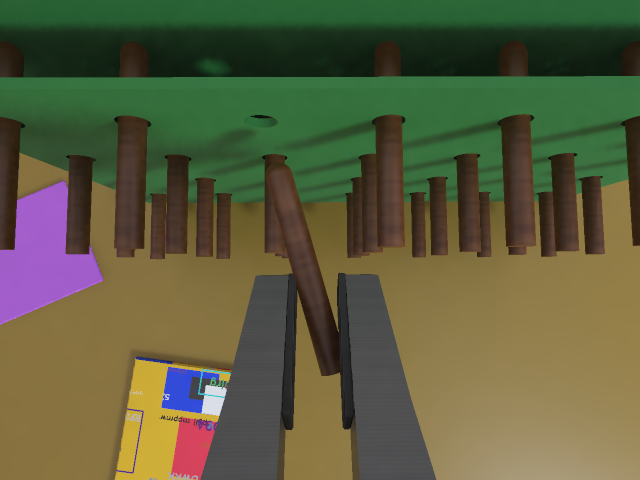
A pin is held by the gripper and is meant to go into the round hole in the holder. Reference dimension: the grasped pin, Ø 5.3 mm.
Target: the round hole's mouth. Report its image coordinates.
(261, 121)
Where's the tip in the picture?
(275, 163)
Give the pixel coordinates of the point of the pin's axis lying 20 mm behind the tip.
(303, 261)
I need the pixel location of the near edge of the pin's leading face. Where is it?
(275, 161)
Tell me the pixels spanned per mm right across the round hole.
5.1
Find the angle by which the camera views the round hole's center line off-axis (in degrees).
69
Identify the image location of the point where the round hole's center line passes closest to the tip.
(260, 163)
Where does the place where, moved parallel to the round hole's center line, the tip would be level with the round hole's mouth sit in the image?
(275, 121)
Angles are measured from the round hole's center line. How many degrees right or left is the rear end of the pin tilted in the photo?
15° right.
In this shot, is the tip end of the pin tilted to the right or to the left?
It's tilted to the left.
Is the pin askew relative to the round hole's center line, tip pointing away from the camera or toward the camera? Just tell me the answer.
Away
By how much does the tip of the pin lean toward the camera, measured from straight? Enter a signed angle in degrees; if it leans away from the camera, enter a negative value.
-4°
